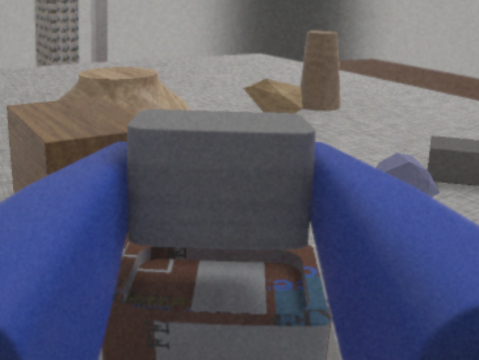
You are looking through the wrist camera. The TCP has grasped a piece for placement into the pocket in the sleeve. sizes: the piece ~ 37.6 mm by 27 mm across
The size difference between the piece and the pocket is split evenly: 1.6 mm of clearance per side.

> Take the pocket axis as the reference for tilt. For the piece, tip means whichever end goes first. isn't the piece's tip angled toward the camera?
yes
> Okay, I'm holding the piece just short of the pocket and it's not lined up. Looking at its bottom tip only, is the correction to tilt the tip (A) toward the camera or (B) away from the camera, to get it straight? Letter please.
B
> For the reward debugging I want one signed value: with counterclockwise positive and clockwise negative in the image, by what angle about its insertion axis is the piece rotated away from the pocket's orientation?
2.9°
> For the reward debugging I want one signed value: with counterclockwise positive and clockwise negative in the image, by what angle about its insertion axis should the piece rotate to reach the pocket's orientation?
-2.9°
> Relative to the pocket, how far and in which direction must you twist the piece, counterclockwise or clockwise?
Twist it 2.9° clockwise.
